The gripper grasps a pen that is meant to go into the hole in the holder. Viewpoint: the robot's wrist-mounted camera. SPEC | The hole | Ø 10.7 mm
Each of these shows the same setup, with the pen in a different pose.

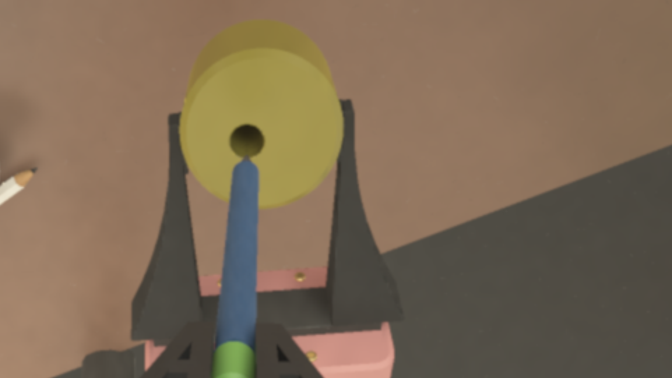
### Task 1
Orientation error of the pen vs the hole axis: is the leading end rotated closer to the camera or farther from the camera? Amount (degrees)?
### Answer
Farther, 1°

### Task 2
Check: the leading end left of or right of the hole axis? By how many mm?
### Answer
0.0 mm

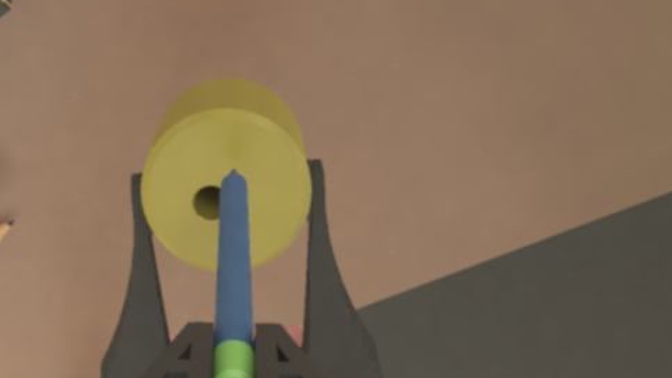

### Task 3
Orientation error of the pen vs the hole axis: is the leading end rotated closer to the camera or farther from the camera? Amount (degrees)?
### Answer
Farther, 1°

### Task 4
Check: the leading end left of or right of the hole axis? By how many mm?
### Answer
Right, 5.9 mm

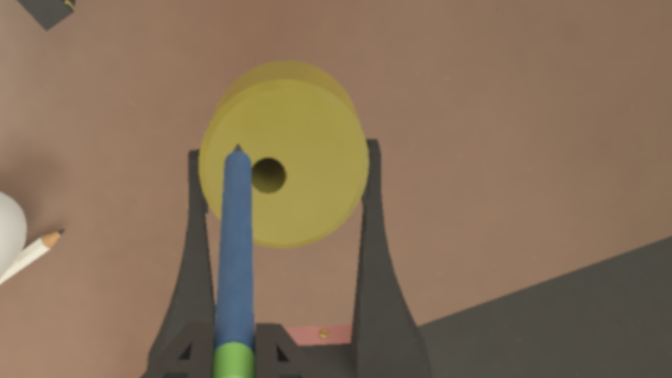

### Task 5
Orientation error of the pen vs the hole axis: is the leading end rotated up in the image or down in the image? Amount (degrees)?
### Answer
Up, 7°

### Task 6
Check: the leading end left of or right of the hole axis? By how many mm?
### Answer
Left, 8.3 mm

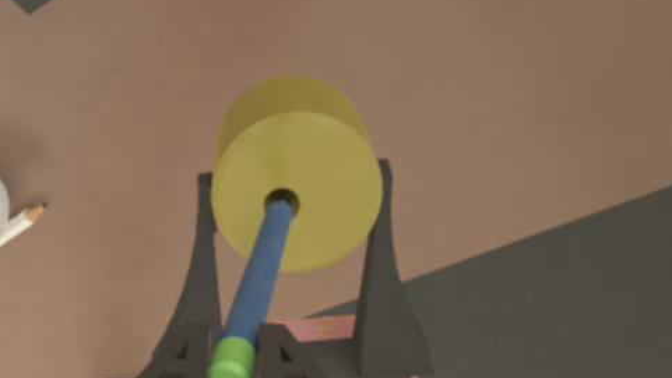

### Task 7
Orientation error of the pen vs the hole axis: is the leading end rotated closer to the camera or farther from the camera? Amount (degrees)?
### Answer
Farther, 9°

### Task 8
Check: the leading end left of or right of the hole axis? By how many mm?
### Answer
Right, 0.6 mm

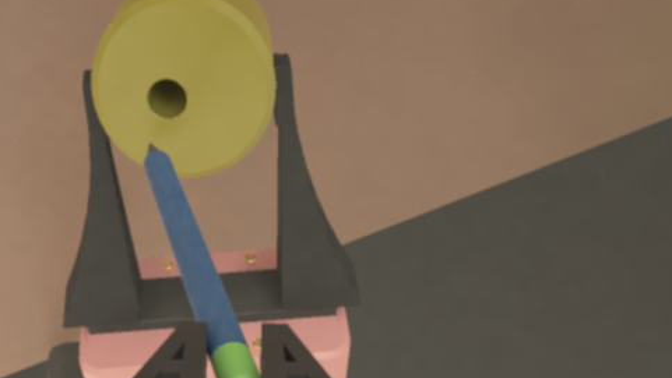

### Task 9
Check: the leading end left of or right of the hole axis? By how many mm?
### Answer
Left, 1.4 mm

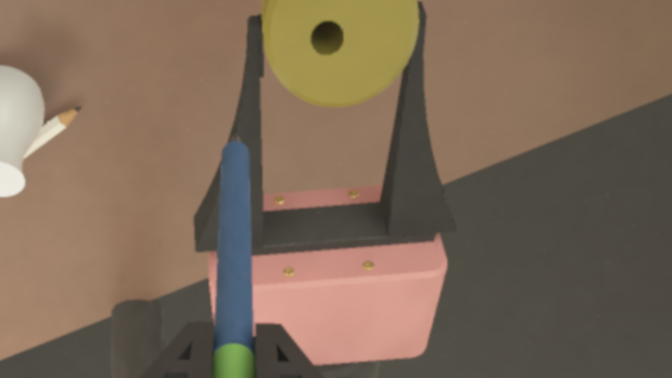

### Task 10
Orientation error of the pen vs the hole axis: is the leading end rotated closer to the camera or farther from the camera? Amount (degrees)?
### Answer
Closer, 1°

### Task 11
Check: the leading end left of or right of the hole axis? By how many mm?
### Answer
Left, 30.7 mm

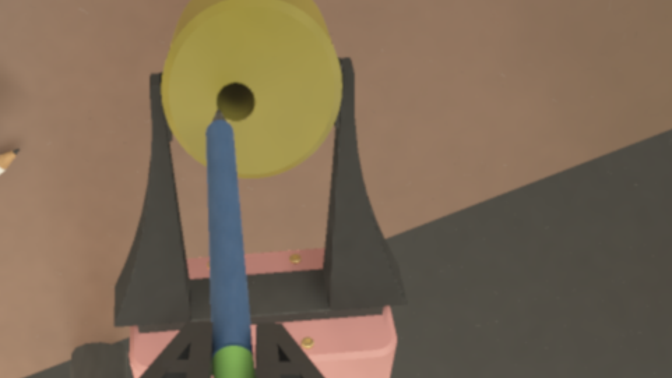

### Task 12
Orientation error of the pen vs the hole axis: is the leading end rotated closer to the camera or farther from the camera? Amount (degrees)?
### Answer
Closer, 6°

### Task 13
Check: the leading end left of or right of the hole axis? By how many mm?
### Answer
Left, 4.6 mm

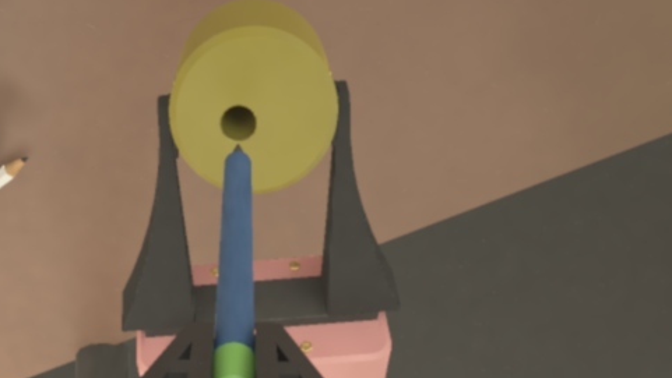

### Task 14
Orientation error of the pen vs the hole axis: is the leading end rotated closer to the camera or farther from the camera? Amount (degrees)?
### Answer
0°

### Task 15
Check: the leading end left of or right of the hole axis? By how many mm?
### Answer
0.0 mm
